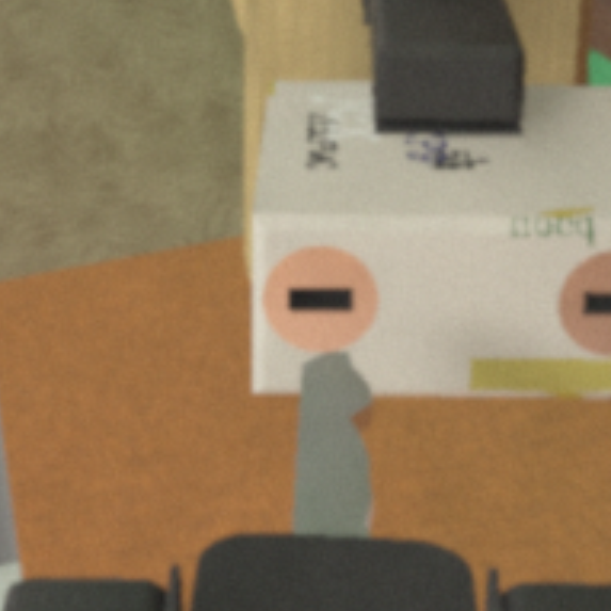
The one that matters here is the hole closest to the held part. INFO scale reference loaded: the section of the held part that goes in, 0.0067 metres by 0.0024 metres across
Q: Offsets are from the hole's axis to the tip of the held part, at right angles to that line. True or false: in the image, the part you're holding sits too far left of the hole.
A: False
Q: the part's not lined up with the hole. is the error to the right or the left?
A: to the right
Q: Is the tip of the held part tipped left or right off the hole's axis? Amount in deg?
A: 0 degrees
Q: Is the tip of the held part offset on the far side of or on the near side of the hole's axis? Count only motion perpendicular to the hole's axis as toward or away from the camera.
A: near side
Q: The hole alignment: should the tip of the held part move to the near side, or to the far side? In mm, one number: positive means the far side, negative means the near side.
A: +3.9
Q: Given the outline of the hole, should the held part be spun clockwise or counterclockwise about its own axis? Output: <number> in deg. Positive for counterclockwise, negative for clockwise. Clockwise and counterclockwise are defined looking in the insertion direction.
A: +2
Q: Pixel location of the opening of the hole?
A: [320, 299]
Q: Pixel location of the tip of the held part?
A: [337, 363]
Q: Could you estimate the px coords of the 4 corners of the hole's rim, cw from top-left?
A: [287, 287], [353, 288], [352, 311], [287, 310]
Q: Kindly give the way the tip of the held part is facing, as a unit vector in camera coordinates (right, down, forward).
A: [-0.01, -0.31, 0.95]
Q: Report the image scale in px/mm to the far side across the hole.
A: 8.4
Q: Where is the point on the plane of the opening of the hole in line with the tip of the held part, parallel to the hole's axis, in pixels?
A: [337, 267]
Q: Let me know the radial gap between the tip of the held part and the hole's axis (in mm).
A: 4.3
